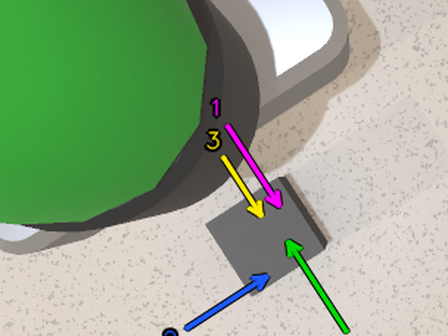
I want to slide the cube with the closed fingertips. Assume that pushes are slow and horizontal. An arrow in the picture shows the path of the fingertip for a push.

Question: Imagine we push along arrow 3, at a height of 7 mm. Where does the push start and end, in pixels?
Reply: From [223, 157] to [260, 215]

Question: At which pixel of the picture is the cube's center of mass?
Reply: [269, 233]

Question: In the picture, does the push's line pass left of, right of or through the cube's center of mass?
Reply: Through it

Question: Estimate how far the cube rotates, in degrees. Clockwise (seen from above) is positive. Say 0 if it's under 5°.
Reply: 0
